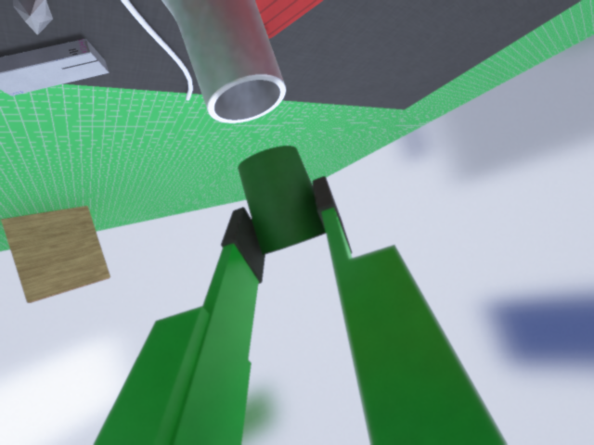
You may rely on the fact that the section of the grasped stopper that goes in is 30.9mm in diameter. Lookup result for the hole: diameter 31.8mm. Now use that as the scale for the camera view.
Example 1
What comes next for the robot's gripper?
It's lined up and straight, so slide it straight in.
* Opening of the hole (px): (248, 102)
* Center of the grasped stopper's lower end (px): (267, 159)
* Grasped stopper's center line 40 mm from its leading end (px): (296, 242)
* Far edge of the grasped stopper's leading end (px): (270, 167)
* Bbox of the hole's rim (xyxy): [213, 79, 280, 120]
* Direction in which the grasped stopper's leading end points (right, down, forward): [-0.33, -0.94, 0.04]
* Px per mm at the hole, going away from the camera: 1.1
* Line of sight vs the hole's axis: 62°
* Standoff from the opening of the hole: 28.3 mm
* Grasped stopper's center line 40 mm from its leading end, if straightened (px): (296, 242)
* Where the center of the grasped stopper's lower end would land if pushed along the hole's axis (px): (247, 102)
